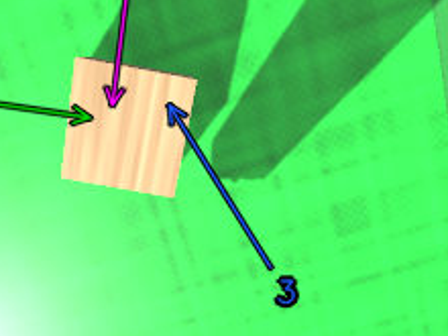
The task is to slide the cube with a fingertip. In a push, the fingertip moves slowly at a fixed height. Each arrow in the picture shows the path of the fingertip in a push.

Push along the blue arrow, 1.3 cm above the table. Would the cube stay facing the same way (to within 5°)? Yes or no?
No
